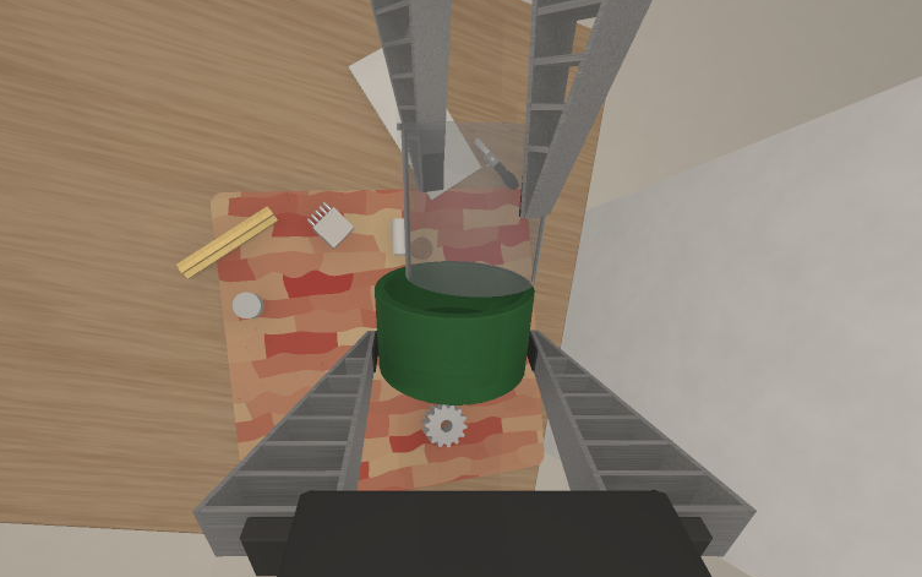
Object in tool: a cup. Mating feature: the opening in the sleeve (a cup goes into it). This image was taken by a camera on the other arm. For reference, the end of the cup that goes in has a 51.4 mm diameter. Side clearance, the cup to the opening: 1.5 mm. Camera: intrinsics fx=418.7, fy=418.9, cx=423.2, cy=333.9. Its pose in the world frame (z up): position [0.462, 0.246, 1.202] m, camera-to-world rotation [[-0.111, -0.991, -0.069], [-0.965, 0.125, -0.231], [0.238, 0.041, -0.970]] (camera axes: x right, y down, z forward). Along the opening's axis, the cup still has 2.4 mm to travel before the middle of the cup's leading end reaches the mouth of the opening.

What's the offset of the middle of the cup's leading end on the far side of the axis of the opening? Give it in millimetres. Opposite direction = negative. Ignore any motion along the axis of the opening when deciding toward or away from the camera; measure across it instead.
5.4
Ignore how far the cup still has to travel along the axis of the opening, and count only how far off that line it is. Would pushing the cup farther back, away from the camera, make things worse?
Yes
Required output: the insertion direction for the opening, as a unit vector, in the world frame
[-0.91, 0.00, -0.41]
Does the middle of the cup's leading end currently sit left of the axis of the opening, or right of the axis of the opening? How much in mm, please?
right, 6.2 mm
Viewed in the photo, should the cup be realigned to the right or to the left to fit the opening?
Left
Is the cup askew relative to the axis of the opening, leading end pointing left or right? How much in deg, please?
left, 1°
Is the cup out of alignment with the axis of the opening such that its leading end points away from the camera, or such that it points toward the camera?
toward
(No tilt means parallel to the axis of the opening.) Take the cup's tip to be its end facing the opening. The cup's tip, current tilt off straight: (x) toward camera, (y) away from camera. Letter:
x
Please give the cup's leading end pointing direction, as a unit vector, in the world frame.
[-0.92, 0.03, -0.38]
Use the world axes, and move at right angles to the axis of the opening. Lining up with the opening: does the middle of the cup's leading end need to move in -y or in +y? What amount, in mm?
+y, 7.8 mm
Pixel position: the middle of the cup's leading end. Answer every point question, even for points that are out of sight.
[470, 274]
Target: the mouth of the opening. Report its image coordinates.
[453, 284]
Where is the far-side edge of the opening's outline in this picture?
[455, 263]
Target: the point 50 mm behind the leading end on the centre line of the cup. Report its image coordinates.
[478, 136]
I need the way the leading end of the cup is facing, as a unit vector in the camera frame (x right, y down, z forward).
[-0.01, 0.90, 0.43]
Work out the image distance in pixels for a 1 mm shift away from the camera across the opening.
0.9
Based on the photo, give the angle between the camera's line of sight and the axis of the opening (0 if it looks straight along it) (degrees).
69°
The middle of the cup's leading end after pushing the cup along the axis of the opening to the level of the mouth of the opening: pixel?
[469, 280]
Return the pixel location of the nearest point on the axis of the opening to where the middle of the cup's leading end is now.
[454, 278]
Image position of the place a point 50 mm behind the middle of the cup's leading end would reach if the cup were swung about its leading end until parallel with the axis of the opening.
[476, 136]
